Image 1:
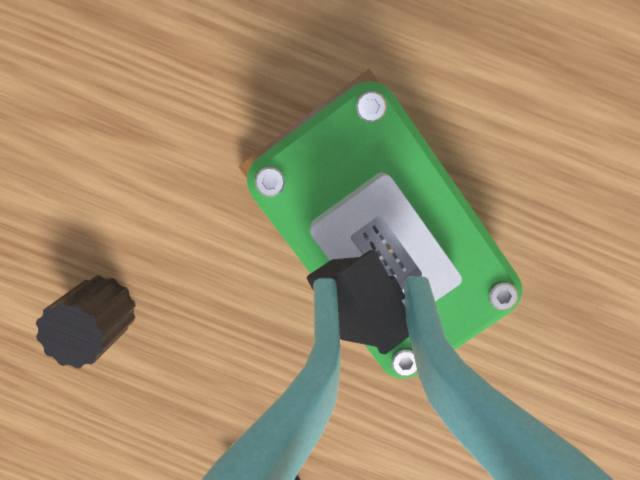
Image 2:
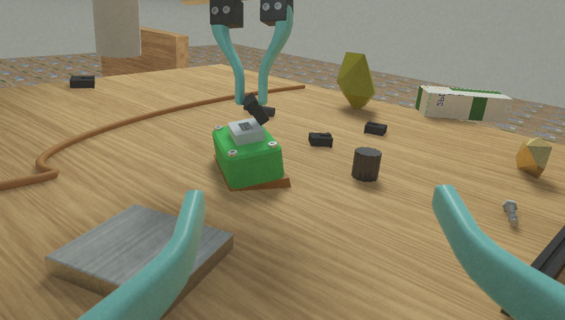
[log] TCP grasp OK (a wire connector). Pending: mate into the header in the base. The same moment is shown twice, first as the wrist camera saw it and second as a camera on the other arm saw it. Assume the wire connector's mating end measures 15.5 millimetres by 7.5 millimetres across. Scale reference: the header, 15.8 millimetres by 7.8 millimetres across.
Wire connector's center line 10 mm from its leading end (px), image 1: (359,300)
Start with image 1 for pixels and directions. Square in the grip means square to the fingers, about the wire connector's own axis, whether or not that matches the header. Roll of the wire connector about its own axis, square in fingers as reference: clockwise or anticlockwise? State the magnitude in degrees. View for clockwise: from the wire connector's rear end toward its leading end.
30.1° anticlockwise
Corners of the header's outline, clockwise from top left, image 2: (237,123), (248,121), (253,128), (242,131)
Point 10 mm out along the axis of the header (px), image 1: (393,267)
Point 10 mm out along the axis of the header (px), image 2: (243,112)
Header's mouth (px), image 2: (245,126)
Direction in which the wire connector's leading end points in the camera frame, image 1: [-0.40, 0.07, 0.91]
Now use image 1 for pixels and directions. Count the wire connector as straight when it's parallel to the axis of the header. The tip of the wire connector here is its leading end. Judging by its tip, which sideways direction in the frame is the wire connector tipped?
Left
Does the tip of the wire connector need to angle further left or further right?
Further right
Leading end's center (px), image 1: (337,299)
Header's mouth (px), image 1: (386,256)
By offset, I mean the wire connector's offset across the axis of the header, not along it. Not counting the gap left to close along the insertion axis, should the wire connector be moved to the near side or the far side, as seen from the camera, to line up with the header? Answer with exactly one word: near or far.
near
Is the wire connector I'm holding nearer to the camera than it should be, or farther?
It's farther than it should be.
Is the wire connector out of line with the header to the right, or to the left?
left
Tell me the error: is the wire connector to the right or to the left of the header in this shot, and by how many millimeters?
To the left, 12 millimeters
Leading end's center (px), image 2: (263,119)
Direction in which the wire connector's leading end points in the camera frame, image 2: [0.54, 0.71, 0.45]
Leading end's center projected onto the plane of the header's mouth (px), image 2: (264,122)
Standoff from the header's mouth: 2 mm
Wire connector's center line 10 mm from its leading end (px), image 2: (255,108)
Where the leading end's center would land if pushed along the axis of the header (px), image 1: (336,296)
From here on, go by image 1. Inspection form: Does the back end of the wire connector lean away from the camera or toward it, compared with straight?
The back end leans 7.6° toward the camera.
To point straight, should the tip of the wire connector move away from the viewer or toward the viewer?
toward
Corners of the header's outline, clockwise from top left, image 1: (349,236), (380,214), (423,275), (393,296)
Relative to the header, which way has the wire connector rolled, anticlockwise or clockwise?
Clockwise
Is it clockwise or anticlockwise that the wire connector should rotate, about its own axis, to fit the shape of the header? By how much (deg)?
8.2° anticlockwise
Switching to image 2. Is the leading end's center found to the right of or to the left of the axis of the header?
Right
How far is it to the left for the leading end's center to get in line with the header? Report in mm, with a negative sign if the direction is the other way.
13
